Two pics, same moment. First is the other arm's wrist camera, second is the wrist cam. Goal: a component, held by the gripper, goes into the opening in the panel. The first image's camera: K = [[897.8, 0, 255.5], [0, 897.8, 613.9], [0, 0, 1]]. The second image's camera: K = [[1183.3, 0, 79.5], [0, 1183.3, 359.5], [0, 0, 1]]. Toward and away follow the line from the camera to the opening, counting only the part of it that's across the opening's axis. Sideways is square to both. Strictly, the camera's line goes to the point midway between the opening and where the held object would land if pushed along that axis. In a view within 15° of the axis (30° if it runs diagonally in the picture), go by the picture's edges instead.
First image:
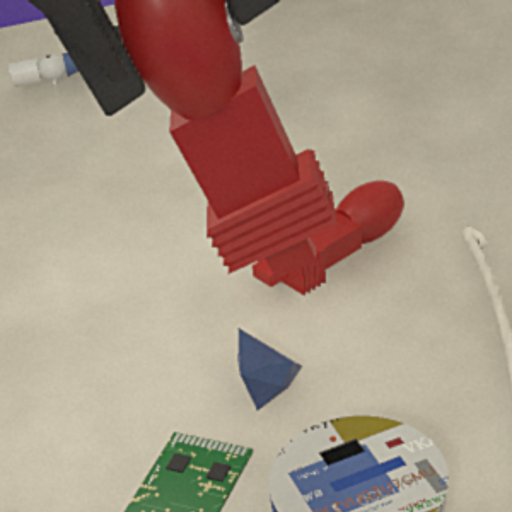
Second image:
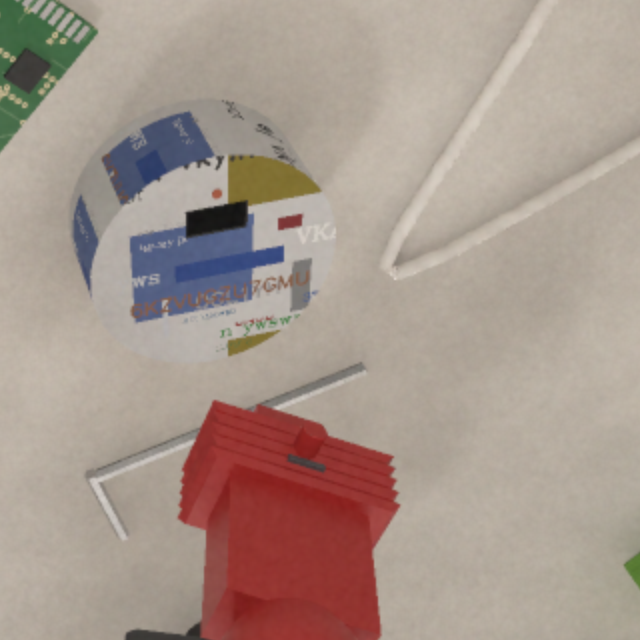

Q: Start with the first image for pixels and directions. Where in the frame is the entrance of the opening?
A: (342, 452)
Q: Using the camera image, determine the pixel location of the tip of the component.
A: (296, 264)
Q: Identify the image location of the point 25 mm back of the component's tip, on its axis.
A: (248, 170)
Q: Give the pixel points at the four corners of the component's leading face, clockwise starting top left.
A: (276, 268), (315, 250), (316, 261), (277, 278)
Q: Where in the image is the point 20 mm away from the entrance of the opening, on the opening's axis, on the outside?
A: (339, 397)
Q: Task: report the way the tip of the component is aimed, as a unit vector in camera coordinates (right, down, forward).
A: [0.44, 0.52, 0.73]
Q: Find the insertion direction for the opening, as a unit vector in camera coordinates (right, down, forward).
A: [0.11, 0.58, 0.81]
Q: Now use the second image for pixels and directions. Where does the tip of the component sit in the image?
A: (284, 424)
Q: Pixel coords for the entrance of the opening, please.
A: (216, 219)
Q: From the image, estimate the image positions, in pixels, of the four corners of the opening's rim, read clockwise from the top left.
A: (187, 212), (246, 201), (245, 226), (187, 237)
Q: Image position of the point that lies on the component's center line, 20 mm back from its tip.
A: (286, 515)
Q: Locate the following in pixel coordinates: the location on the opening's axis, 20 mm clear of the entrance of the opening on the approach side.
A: (249, 281)
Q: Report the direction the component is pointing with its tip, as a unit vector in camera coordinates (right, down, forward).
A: [0.13, -0.57, 0.81]
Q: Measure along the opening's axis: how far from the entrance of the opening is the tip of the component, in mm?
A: 59.9 mm
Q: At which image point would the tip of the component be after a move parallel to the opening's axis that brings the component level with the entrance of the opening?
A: (177, 205)
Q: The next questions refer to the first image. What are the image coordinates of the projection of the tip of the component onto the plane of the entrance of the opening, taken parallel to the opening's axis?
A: (311, 450)
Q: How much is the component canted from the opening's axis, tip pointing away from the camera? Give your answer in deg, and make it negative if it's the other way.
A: 0.2
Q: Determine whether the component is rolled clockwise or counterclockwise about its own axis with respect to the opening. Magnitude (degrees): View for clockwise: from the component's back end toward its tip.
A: 21.3° clockwise
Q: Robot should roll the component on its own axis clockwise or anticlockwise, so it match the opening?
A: anticlockwise
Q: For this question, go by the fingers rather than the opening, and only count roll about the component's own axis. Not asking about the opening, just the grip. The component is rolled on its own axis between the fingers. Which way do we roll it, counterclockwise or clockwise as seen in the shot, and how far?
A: Counterclockwise, 14.0°
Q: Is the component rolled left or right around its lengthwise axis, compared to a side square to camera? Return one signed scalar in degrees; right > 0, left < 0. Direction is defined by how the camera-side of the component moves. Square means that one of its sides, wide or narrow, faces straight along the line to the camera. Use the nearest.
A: -12.5
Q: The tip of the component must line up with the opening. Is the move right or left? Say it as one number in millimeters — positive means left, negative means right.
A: -8.8
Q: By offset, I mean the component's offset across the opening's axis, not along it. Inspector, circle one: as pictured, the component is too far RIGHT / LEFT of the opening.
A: Left
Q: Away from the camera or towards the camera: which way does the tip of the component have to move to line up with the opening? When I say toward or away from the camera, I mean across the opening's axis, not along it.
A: towards
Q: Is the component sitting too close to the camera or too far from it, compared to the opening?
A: Too far
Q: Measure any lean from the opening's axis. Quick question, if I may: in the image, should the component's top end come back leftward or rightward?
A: It should come back 19.9° rightward.
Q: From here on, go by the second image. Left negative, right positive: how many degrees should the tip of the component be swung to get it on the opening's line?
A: -14.5°
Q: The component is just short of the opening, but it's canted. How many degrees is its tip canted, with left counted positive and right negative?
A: -14.5°
